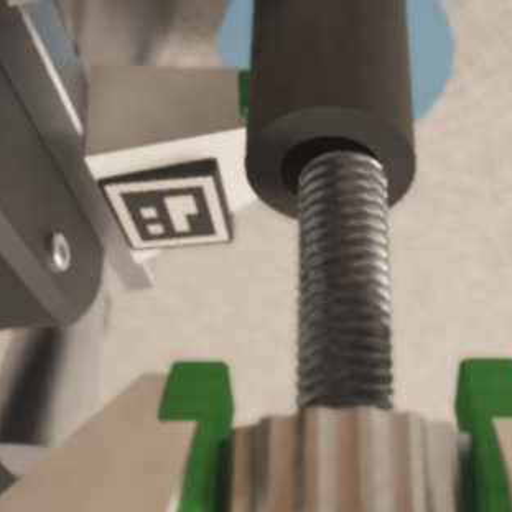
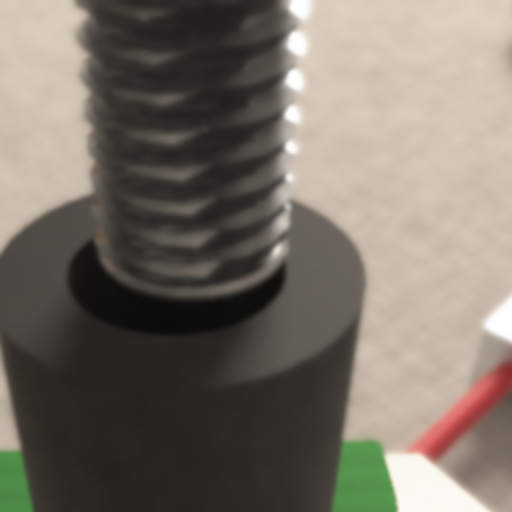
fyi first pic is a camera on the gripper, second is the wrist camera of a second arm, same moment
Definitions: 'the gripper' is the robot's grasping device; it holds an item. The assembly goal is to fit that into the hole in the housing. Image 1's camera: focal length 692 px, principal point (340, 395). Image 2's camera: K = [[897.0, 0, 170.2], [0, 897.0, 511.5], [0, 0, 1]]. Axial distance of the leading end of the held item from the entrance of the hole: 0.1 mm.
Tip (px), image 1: (342, 178)
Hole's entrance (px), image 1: (330, 172)
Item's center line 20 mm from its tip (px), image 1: (344, 336)
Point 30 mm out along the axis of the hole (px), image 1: (331, 425)
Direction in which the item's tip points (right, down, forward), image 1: [-0.01, -0.92, 0.39]
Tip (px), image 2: (192, 252)
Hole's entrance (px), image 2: (176, 269)
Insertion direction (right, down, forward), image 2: [0.03, 0.68, 0.73]
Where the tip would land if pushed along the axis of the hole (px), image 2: (192, 255)
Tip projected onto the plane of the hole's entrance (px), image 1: (342, 177)

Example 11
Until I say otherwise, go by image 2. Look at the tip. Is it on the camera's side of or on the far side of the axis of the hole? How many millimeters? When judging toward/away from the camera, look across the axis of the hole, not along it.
1 mm to the far side

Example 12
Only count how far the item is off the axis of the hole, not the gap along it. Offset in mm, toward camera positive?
-1 mm

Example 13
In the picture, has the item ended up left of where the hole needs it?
No

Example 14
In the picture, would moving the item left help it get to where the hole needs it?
Yes

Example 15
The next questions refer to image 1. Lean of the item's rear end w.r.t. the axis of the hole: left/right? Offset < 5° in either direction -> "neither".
neither
